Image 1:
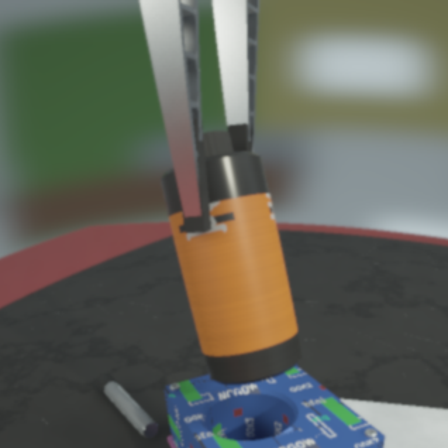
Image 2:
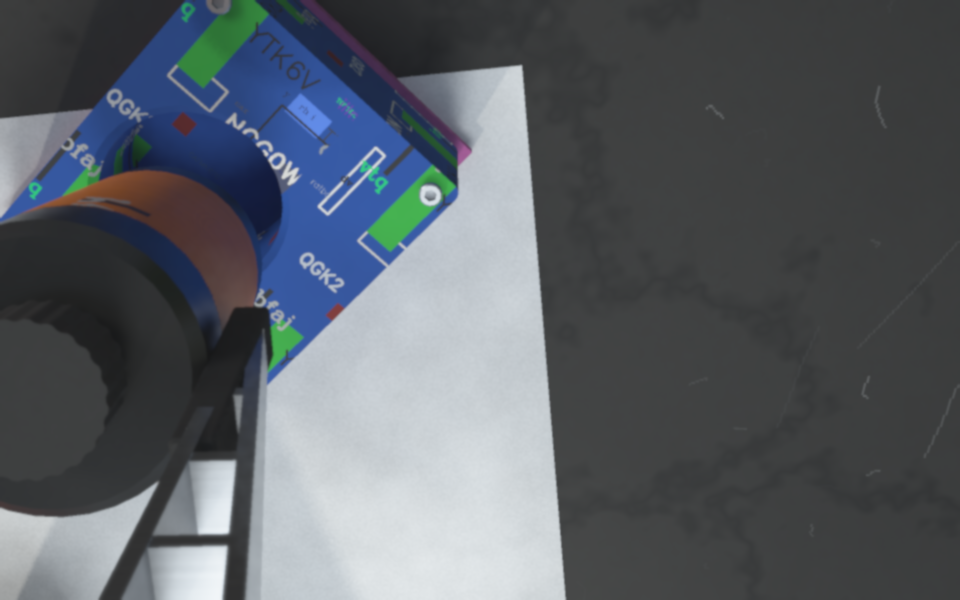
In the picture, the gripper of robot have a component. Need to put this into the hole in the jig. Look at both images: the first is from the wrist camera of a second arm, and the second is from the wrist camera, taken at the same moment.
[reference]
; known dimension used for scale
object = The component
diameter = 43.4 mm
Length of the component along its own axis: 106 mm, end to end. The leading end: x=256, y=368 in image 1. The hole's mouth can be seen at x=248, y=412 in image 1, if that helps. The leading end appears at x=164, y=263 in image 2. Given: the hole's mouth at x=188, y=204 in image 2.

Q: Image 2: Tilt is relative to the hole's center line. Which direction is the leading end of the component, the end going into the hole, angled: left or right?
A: left
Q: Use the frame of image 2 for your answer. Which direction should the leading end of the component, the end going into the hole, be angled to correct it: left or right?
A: right
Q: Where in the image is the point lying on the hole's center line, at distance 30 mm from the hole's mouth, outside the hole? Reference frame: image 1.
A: x=245, y=356
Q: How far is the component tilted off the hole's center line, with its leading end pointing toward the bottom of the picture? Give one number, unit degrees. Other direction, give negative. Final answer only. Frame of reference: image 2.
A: 12
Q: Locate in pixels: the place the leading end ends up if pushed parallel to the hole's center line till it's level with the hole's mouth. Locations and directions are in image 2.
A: x=189, y=224
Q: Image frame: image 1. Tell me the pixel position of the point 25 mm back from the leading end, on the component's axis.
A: x=244, y=315
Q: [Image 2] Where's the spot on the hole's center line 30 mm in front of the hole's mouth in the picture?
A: x=158, y=249
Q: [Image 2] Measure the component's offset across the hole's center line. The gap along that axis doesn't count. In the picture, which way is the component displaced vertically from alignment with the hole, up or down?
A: Down
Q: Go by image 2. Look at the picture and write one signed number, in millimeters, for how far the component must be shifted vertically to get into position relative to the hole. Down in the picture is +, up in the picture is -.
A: -5 mm
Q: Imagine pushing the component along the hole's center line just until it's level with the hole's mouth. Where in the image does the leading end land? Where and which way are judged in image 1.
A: x=258, y=414
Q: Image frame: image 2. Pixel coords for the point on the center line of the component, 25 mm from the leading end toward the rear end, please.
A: x=142, y=284
